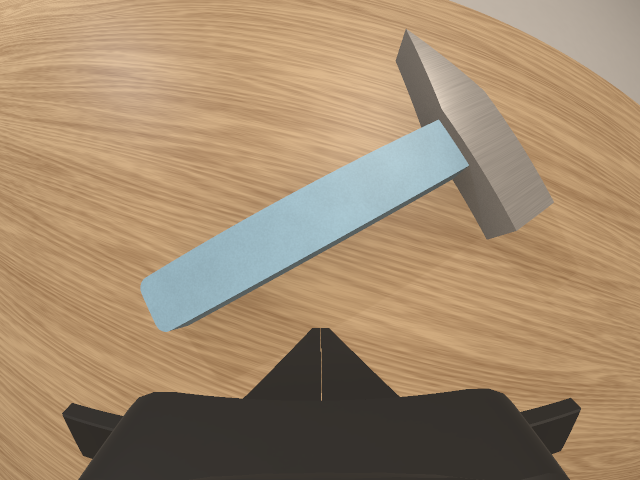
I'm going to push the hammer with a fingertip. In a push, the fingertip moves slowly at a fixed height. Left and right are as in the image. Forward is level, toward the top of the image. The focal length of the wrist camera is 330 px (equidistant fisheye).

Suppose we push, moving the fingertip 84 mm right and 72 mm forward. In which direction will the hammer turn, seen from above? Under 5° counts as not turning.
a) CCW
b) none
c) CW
a

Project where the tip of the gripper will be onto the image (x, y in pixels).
[500, 166]

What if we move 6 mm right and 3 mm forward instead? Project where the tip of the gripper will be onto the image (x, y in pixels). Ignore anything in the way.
[335, 324]

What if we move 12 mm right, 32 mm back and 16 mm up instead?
[353, 422]
